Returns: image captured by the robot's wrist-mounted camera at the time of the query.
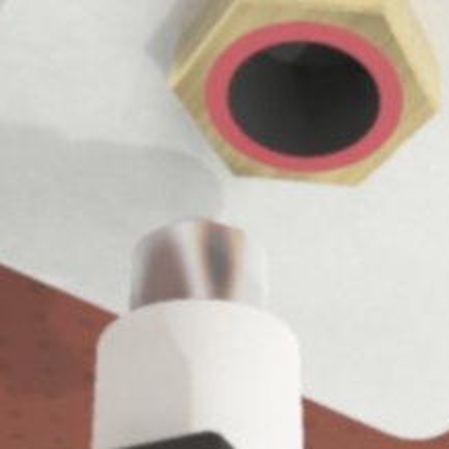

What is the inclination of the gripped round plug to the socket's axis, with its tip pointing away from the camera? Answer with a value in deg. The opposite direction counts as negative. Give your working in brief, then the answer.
If it were straight, the gripped round plug would be seen about 50° from end-on
It's seen about 54° from end-on
Its rear end leans 54 - 50 = 4° away from the camera, so its tip points toward the camera
Final answer: -4
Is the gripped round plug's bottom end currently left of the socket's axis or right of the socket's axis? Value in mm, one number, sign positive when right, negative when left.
-8.8
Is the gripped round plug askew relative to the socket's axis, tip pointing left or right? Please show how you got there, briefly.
Tip at [198, 244]
20 mm back along its center line: [197, 404]
If it were straight, that would be at [174, 393]
The difference has a component of 23.9 px right
At about 9.8 px/mm, that's 23.9 / 9.8 = 2.4 mm
Its rear end leans asin(2.4 / 20) = 7° that way, so its tip points left
Final answer: Left
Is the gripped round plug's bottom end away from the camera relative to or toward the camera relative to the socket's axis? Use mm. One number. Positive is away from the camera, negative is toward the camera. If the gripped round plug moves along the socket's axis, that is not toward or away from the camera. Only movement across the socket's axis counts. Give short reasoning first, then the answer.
Tip at [198, 244], socket at [303, 101]
Gap along the axis ≈ 2.3 mm
Pushed straight in, it lands at [201, 229]
Its miss has a component of 138.9 px away from the camera
Scale that way ≈ 6.74 px/mm
Offset = 138.9 / 6.74 = 20.6 mm
Final answer: +20.6
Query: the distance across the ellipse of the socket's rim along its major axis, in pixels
155
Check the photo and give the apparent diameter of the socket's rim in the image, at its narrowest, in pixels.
117
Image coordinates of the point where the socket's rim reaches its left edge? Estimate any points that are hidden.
[226, 91]
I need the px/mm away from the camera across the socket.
7.8
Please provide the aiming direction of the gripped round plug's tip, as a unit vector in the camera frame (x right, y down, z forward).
[0.00, -0.87, 0.50]
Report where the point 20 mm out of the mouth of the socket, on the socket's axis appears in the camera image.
[287, 257]
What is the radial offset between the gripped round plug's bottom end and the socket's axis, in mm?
22.4
